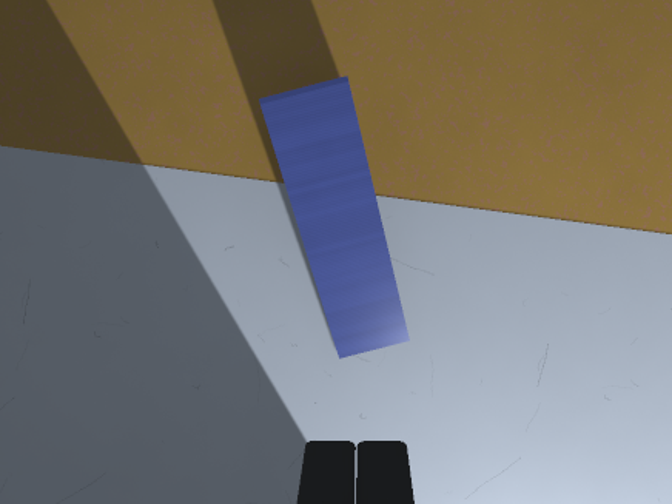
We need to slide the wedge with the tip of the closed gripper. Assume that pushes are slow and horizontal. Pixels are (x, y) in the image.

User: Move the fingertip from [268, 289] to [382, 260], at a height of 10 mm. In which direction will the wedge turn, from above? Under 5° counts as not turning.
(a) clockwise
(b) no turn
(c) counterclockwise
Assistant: c

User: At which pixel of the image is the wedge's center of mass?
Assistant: [333, 196]

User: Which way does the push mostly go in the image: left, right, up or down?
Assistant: right
